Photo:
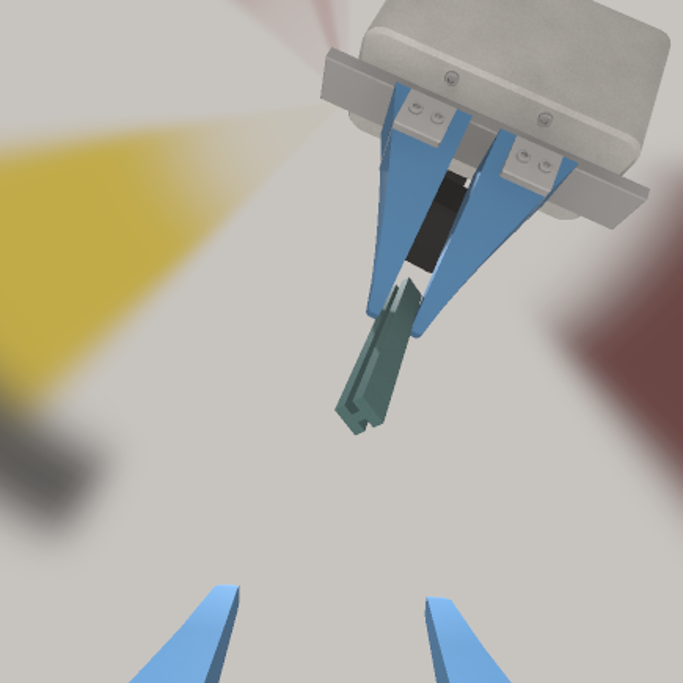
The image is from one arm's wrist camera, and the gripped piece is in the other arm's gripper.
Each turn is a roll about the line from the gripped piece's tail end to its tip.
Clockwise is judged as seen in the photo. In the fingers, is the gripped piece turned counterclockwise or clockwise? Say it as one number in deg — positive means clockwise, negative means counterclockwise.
31
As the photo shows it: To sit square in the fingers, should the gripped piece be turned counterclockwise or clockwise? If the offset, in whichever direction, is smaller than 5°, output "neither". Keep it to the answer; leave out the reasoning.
Counterclockwise
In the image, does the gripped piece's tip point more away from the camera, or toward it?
Toward
